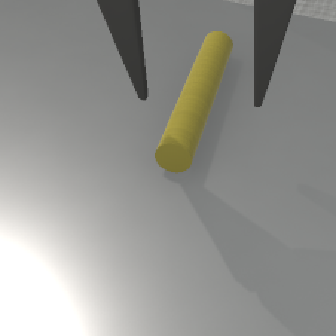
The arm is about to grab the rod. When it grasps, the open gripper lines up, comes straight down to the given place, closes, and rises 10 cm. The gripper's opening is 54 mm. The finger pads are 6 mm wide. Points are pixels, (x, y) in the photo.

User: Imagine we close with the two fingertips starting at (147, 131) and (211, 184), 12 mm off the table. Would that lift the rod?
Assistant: No.
